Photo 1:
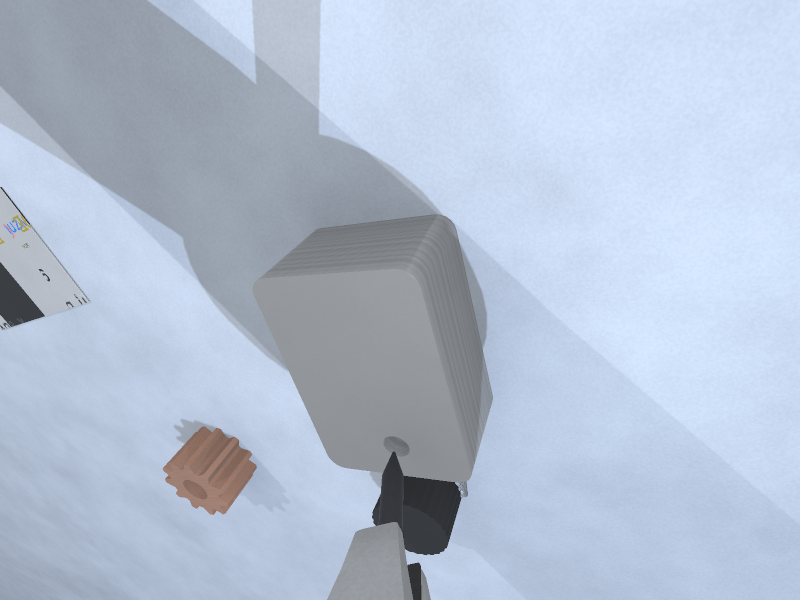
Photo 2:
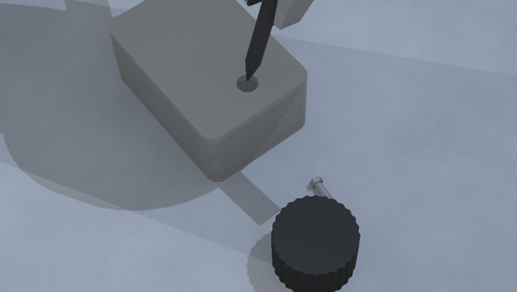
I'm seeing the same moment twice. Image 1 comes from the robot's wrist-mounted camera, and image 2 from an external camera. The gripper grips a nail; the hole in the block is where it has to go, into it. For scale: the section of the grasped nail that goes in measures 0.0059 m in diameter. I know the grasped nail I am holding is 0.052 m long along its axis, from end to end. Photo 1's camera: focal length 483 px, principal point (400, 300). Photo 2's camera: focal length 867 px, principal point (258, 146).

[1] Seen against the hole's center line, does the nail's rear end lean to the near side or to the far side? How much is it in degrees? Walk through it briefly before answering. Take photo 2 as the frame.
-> Leading end at (247, 80)
30 mm back along its center line: (267, 14)
If it were straight, that would be at (244, 27)
The difference has a component of 15.2 px to the far side
At about 2.28 px/mm, that's 15.2 / 2.28 = 6.7 mm
Its rear end leans asin(6.7 / 30) = 13° that way, so its leading end points to the near side
Answer: 13° to the far side

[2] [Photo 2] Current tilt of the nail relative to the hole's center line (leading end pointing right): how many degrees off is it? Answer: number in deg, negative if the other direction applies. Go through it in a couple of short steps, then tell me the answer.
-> Leading end at (247, 80)
30 mm back along its center line: (267, 14)
If it were straight, that would be at (244, 27)
The difference has a component of 23.4 px right
At about 2.96 px/mm, that's 23.4 / 2.96 = 7.9 mm
Its rear end leans asin(7.9 / 30) = 15° that way, so its leading end points left
Answer: -15
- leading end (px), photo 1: (393, 452)
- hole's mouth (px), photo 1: (396, 446)
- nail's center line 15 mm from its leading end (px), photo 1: (392, 495)
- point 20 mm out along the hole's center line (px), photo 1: (368, 505)
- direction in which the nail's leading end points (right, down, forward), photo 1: [0.02, -0.45, 0.89]
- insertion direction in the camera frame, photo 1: [0.35, -0.53, 0.78]
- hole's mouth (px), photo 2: (247, 83)
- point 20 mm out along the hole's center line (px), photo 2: (245, 49)
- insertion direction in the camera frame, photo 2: [0.02, 0.53, 0.85]
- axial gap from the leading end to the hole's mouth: 2.1 mm
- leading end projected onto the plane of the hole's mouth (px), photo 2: (247, 83)
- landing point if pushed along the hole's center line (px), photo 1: (396, 446)

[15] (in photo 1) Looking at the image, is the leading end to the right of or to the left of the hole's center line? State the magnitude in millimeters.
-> 0.1 mm right
